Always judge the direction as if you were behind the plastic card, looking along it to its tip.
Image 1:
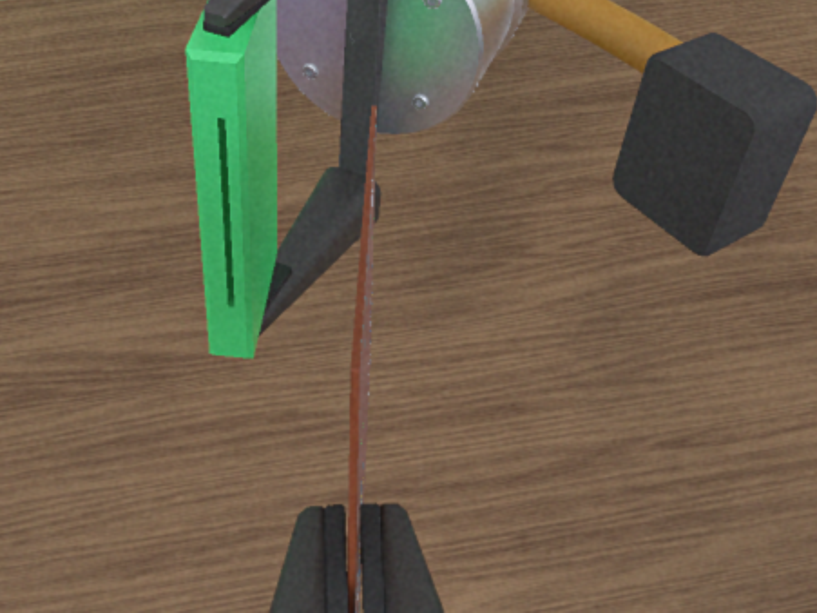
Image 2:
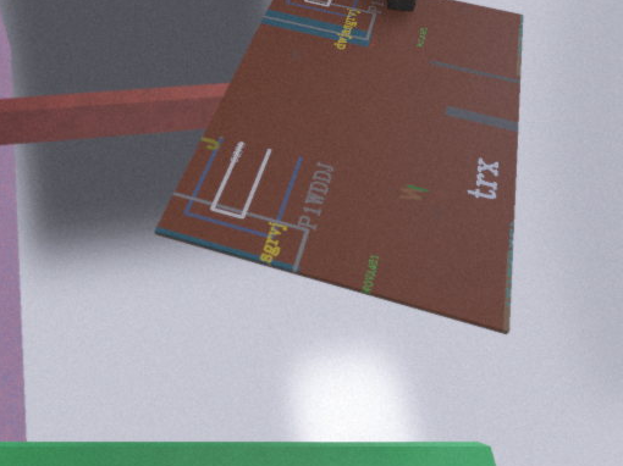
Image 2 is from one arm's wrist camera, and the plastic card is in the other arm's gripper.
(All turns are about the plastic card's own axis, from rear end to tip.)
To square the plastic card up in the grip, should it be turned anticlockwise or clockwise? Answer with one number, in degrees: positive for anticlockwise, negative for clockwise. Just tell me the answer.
+2
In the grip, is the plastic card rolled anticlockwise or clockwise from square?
Clockwise
